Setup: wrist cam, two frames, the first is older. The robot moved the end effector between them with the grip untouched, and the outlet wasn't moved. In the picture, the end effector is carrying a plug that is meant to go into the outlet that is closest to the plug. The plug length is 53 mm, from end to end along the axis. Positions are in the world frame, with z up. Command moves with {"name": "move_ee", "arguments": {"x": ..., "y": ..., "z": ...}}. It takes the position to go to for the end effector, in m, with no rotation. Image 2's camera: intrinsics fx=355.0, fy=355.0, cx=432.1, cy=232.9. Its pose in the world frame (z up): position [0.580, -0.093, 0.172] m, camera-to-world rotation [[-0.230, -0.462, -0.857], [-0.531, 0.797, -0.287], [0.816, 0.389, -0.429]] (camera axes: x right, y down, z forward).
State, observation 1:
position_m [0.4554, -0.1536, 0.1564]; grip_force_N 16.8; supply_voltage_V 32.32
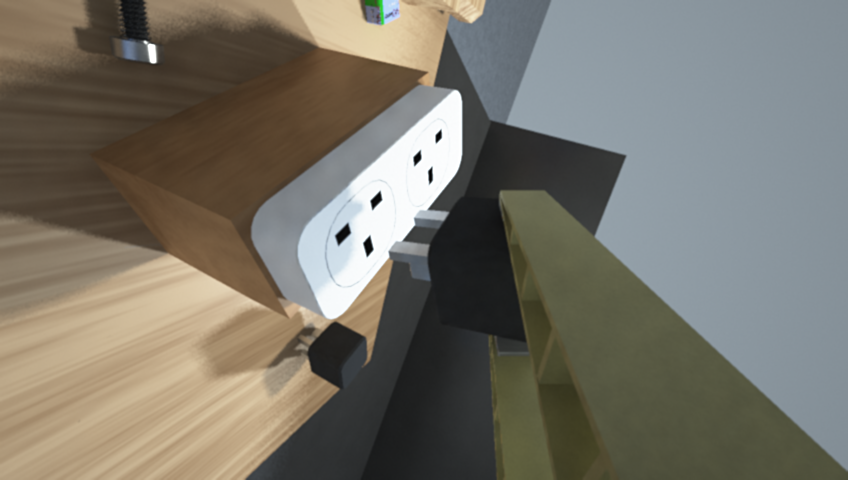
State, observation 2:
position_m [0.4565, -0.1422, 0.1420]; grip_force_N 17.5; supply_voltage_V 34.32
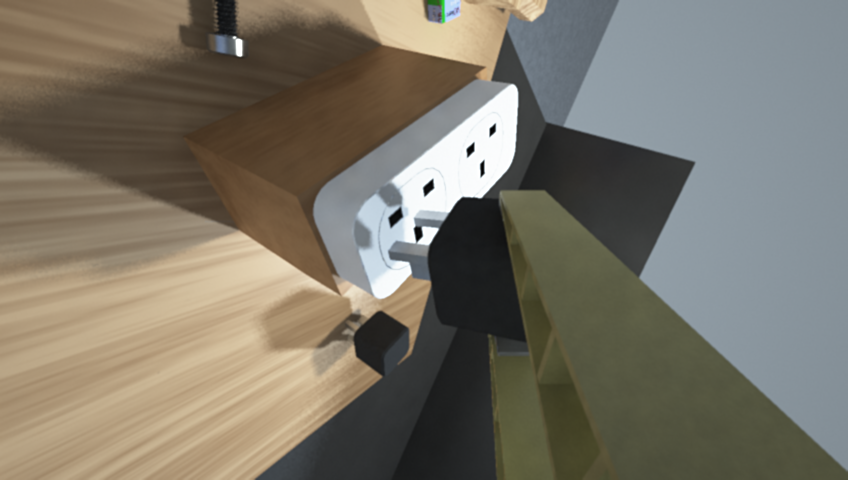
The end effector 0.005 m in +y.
{"name": "move_ee", "arguments": {"x": 0.4565, "y": -0.1372, "z": 0.1420}}

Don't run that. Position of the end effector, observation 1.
[0.4554, -0.1536, 0.1564]
